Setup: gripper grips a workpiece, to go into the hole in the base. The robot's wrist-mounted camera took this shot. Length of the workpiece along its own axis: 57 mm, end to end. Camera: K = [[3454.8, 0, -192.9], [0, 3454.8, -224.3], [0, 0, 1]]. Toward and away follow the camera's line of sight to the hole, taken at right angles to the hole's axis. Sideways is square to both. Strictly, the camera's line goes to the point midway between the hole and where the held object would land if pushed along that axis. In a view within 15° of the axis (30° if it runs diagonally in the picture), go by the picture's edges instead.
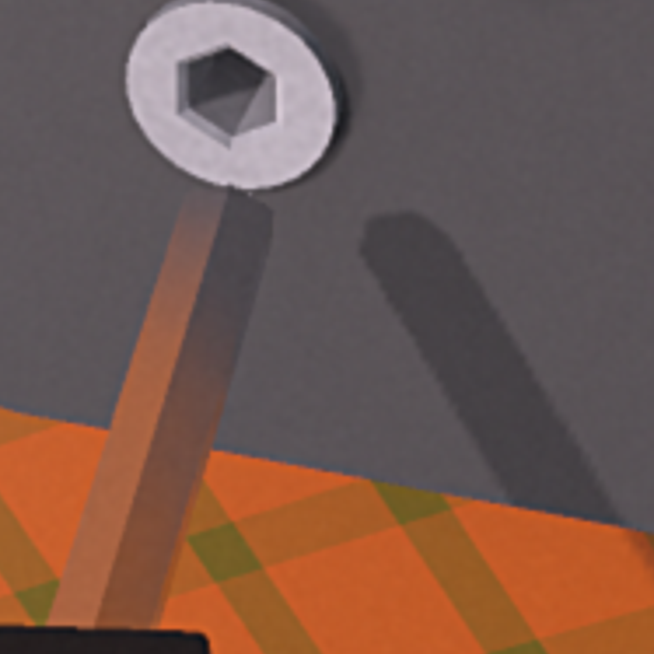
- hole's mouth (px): (229, 96)
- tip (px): (230, 214)
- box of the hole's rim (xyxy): [184, 52, 274, 139]
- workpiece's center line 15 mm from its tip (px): (156, 454)
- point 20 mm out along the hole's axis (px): (107, 315)
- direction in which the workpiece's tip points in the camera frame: [0.31, -0.63, 0.71]
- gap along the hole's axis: 10.5 mm
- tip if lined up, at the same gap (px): (168, 206)
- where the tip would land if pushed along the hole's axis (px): (288, 103)
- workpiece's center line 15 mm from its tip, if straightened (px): (135, 394)
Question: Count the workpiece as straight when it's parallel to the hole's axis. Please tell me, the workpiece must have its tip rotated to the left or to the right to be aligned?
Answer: To the right.
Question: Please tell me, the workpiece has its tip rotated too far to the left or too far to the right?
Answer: Too far to the left.
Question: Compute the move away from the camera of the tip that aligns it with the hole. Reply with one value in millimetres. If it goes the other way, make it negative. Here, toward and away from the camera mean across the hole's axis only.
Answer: 1.4
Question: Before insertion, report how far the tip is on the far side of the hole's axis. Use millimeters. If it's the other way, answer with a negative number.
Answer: -1.4
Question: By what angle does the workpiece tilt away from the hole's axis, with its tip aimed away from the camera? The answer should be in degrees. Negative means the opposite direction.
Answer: -11
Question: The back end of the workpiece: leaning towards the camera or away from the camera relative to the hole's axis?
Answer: away
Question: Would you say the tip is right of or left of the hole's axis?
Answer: right
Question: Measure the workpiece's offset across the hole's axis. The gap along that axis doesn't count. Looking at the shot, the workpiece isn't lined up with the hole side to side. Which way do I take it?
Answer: Left
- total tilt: 14°
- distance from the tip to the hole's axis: 3.1 mm
